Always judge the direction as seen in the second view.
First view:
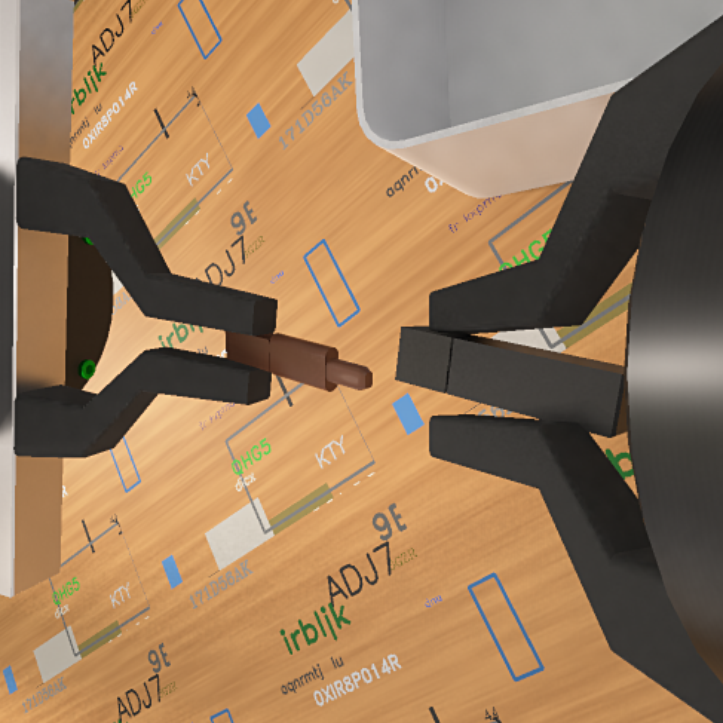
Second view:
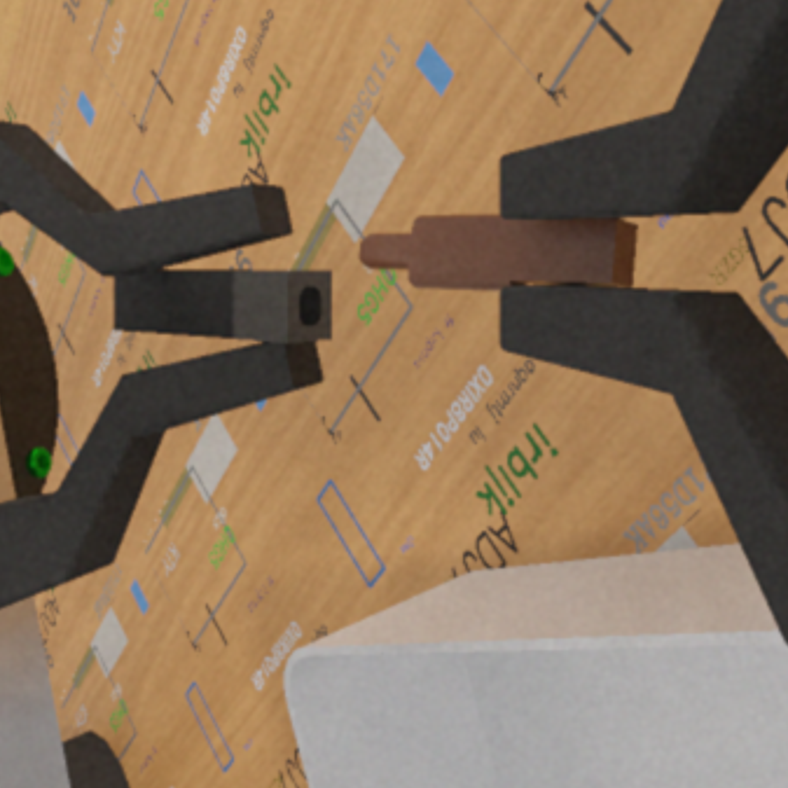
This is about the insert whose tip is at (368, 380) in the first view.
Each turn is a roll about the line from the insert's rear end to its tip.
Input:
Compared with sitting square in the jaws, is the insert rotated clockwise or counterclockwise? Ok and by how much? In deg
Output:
clockwise, 8 degrees
